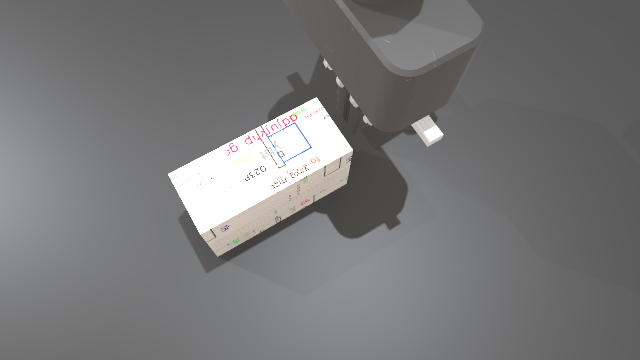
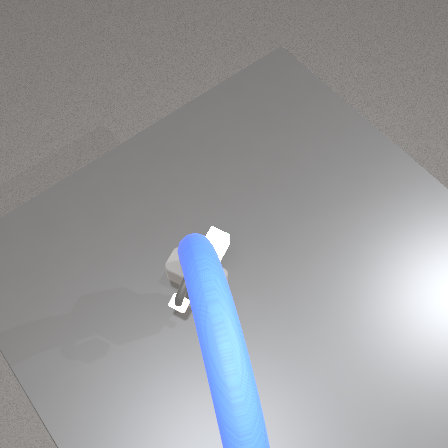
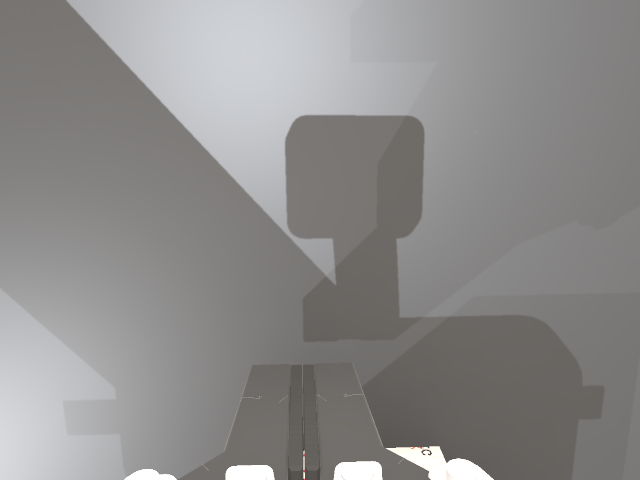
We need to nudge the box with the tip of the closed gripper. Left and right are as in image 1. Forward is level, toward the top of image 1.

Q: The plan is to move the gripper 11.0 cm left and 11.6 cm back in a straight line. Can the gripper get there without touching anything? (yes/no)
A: no
